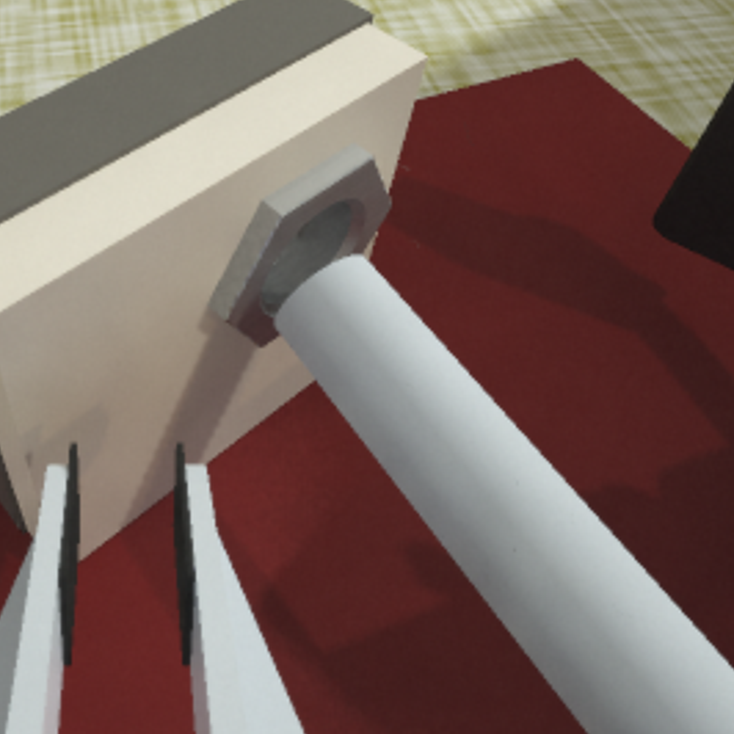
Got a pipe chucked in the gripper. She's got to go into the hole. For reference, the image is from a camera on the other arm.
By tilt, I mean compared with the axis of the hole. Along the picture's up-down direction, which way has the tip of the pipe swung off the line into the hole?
Upward
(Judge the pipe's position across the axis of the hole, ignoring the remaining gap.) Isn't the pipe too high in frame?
No
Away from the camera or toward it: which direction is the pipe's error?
Toward the camera.
